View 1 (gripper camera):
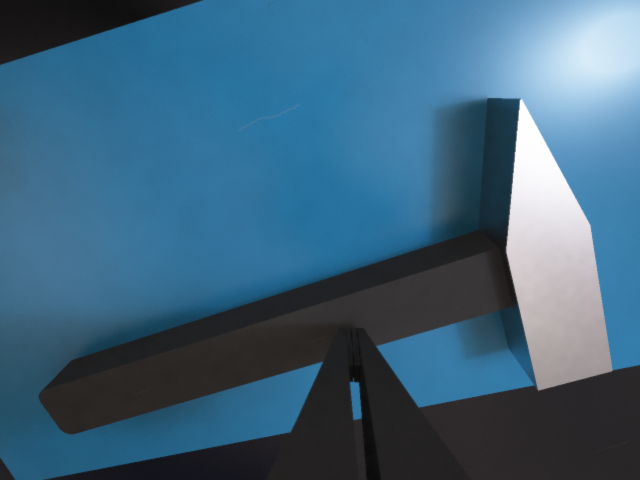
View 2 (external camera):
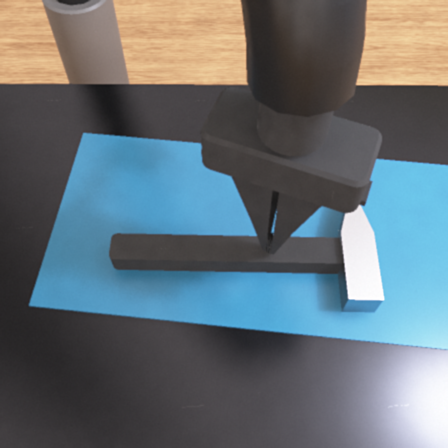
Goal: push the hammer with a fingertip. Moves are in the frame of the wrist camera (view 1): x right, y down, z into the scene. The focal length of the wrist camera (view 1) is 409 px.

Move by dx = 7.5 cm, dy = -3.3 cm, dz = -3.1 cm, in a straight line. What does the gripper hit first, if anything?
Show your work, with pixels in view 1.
Path of the gripper's tip: (350, 335) to (579, 259)
Height above the table: 2.6 cm to 4.2 cm
Nothing is in the way.
Answer: Nothing

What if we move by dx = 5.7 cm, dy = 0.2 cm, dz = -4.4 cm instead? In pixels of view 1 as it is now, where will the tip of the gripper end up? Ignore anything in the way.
(547, 374)
